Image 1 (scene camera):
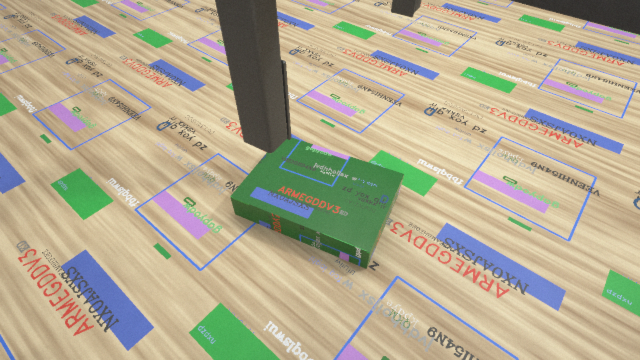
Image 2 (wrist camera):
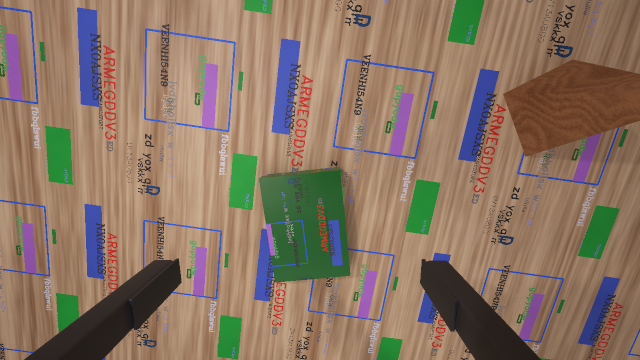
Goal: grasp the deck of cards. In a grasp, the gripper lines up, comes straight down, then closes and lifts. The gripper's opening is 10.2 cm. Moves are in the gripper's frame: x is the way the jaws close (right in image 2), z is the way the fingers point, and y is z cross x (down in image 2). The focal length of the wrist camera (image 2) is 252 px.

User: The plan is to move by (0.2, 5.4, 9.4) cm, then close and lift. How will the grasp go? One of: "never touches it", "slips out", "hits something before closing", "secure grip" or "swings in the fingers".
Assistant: secure grip

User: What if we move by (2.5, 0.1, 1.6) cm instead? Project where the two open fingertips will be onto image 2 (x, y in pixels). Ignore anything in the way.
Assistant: (249, 255) and (459, 255)

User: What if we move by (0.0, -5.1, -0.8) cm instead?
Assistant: (153, 152) and (439, 151)

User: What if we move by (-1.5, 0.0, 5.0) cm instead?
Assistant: (202, 225) and (365, 225)

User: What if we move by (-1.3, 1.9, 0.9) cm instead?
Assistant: (167, 297) and (382, 297)
